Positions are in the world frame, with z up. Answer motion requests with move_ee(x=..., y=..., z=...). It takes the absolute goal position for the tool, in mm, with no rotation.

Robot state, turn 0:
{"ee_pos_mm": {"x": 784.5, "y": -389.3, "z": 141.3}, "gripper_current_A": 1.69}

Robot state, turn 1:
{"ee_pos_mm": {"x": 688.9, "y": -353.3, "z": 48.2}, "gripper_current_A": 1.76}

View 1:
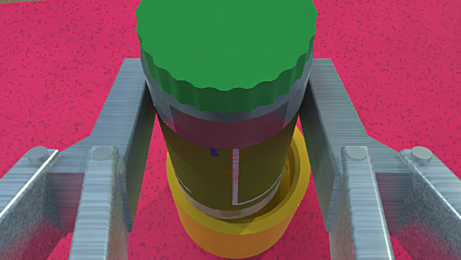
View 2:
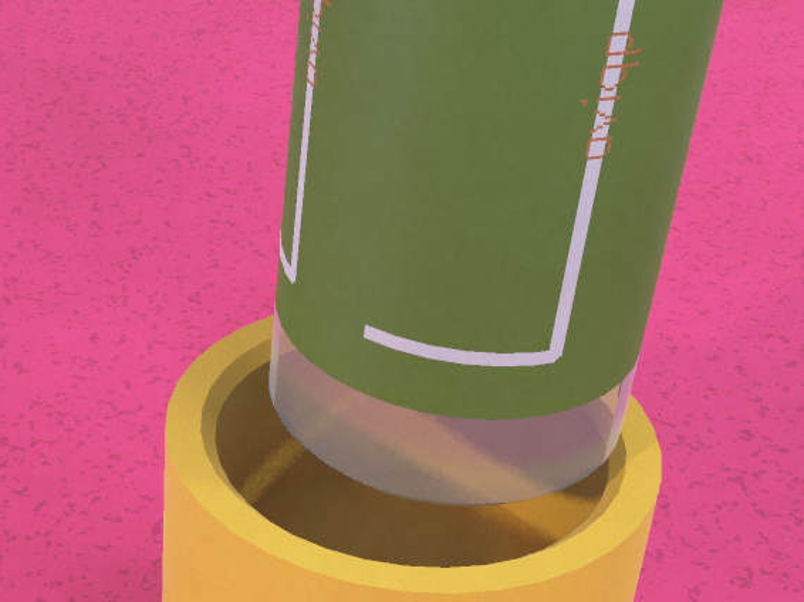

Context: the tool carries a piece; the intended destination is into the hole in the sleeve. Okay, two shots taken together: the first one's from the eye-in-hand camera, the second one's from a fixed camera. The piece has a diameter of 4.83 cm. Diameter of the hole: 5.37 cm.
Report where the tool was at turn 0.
{"x": 784.5, "y": -389.3, "z": 141.3}
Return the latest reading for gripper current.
1.76 A
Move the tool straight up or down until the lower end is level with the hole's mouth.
move_ee(x=688.9, y=-353.3, z=46.5)
